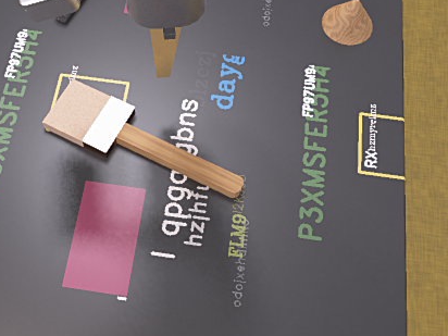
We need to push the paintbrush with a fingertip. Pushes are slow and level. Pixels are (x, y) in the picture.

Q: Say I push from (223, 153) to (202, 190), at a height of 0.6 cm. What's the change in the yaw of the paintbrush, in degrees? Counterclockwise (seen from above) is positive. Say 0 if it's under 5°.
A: -15
